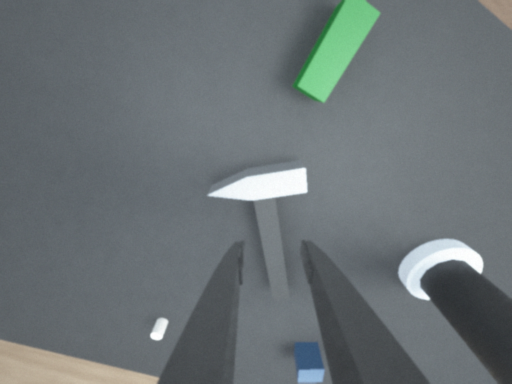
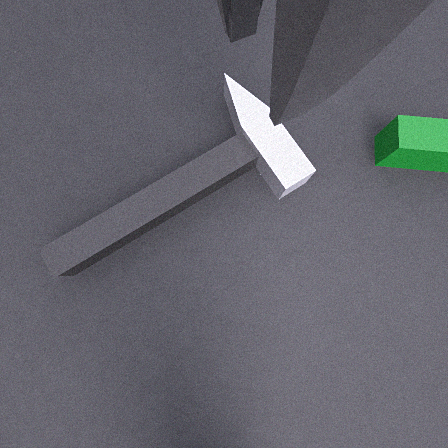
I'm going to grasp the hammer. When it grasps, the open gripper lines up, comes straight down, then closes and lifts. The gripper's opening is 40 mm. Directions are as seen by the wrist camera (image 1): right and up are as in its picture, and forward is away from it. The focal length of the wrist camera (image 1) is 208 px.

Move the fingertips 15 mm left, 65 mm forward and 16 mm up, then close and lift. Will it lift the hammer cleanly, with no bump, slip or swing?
No

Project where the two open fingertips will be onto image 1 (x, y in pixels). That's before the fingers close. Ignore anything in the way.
[233, 215] and [272, 214]

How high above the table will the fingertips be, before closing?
27 mm

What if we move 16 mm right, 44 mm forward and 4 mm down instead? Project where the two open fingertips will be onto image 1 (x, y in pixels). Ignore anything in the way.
[264, 239] and [307, 239]

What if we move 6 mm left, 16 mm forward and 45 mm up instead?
[238, 185] and [289, 185]
